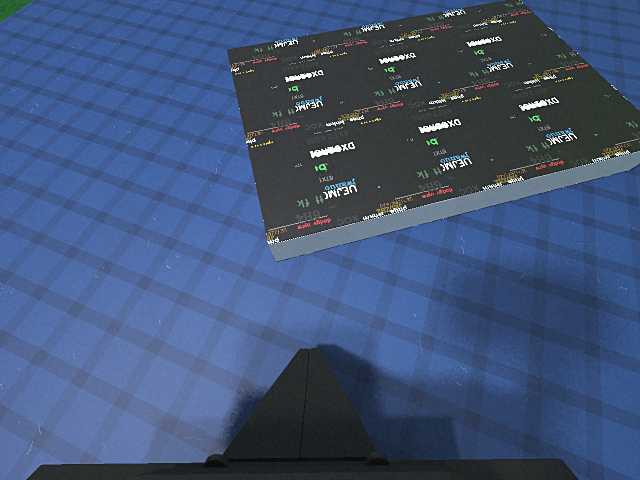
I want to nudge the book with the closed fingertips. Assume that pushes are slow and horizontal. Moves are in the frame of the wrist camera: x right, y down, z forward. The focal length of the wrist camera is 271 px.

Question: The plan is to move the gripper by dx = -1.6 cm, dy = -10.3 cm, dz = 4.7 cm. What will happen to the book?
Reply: It slides, and turns clockwise by about 20° (seen from above).
